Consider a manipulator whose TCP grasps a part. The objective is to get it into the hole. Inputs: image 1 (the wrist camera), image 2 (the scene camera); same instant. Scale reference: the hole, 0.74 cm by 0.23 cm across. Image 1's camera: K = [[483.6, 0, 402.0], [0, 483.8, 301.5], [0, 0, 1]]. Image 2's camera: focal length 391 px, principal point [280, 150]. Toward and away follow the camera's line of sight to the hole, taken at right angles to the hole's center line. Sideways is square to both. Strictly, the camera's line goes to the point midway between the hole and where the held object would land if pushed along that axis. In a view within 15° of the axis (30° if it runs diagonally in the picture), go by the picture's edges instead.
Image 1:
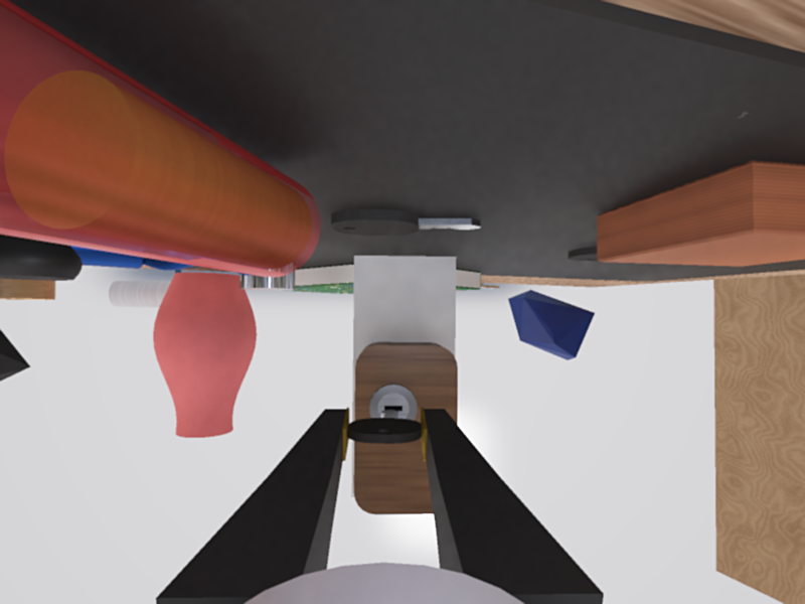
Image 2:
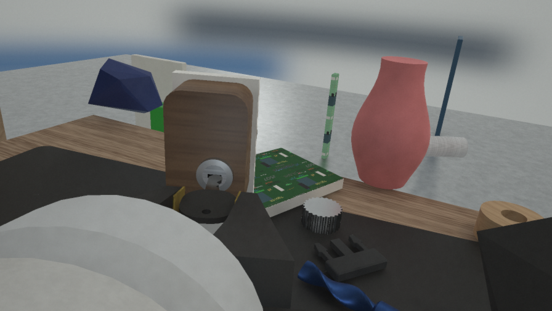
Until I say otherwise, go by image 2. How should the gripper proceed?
Tilt the part's tail end 3.7 degrees left, pivoting on its tip. Shift the part 0.9 mm left and 1.5 mm away from the camera. Then guide it straight in.
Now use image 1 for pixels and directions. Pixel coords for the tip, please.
[390, 412]
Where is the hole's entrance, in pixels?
[393, 408]
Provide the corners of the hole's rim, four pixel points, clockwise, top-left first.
[384, 405], [402, 405], [402, 411], [384, 411]
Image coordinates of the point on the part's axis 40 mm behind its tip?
[382, 436]
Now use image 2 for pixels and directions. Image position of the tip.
[216, 176]
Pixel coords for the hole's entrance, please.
[214, 176]
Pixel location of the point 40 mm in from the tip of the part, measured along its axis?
[205, 216]
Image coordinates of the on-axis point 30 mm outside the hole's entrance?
[202, 204]
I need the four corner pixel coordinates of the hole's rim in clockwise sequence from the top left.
[207, 173], [221, 175], [221, 178], [207, 177]
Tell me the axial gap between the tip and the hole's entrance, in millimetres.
1.7 mm
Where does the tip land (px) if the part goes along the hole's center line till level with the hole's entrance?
[216, 174]
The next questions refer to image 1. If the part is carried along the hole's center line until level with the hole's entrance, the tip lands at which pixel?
[390, 411]
